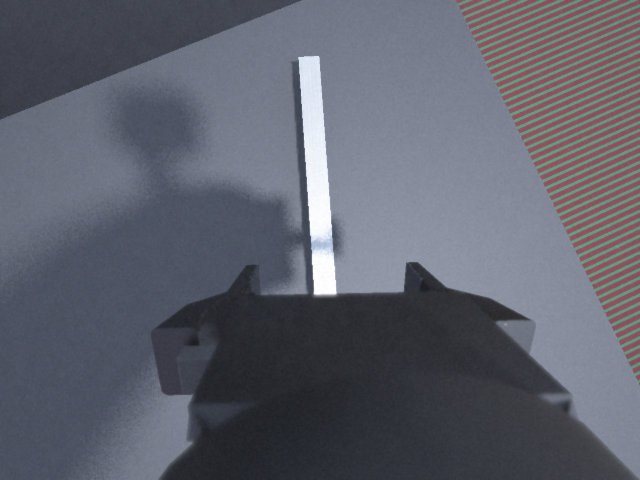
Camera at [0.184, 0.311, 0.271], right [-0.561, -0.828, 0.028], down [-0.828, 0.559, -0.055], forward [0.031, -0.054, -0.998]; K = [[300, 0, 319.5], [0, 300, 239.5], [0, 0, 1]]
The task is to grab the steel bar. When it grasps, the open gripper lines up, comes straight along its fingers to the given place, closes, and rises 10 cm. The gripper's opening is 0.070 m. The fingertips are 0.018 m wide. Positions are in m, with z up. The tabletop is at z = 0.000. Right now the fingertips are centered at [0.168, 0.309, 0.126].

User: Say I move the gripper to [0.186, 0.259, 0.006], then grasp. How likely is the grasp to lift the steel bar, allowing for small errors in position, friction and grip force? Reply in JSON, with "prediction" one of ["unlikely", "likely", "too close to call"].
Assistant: {"prediction": "unlikely"}
